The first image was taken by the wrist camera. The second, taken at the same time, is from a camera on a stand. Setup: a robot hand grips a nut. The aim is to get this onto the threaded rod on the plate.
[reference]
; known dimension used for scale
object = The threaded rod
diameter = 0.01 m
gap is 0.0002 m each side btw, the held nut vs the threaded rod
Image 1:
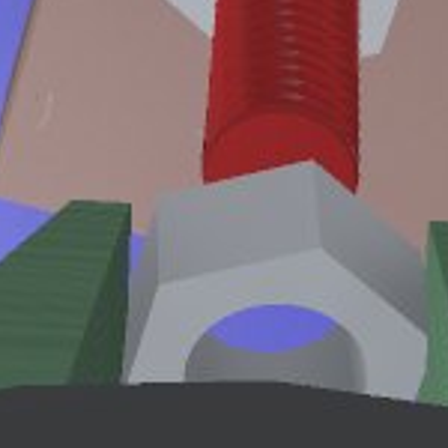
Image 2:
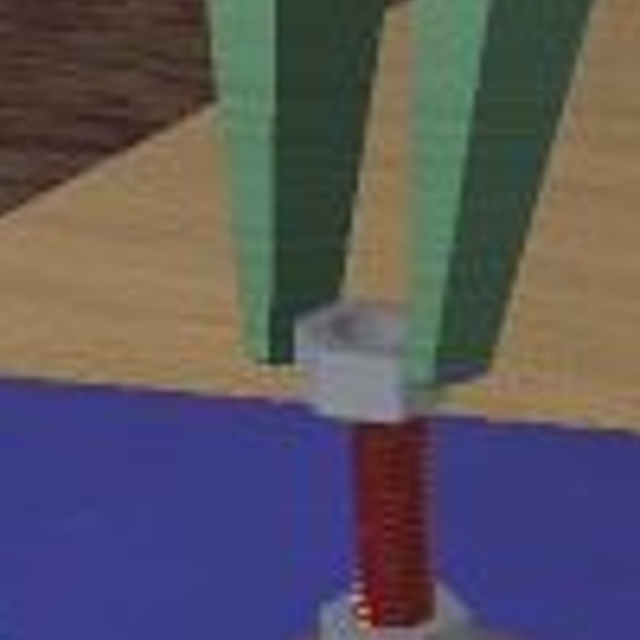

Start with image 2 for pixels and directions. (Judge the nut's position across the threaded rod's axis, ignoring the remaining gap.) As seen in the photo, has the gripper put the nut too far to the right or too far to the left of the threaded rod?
It has put it too far to the left.
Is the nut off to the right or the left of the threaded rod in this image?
The left
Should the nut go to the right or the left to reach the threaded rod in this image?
The right
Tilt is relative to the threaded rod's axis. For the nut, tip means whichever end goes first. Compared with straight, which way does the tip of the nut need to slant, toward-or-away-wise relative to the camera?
Toward the camera
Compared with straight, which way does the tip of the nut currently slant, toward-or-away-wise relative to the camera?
Away from the camera
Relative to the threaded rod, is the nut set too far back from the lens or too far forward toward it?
Too far forward toward the lens, 3.3 mm.
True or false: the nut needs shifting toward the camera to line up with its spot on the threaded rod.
False
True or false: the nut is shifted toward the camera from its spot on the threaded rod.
True
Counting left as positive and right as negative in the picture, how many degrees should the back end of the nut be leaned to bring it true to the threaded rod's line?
4°
